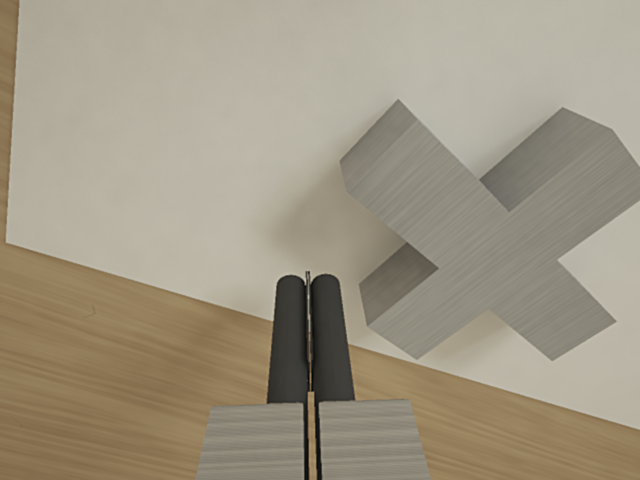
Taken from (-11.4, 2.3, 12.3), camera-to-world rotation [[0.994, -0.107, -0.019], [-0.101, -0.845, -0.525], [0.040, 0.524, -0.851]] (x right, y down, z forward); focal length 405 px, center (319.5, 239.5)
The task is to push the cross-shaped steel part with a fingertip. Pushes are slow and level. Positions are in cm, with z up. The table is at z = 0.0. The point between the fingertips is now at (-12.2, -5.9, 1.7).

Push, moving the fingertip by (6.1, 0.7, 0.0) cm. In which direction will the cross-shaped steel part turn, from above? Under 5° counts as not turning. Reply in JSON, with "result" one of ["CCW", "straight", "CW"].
{"result": "straight"}

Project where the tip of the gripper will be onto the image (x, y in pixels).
(497, 247)

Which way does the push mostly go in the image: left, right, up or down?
right

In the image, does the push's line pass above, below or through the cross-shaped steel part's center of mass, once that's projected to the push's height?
Through it

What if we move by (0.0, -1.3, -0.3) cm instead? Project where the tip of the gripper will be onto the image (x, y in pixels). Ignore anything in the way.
(312, 309)

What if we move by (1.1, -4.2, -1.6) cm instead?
(346, 339)
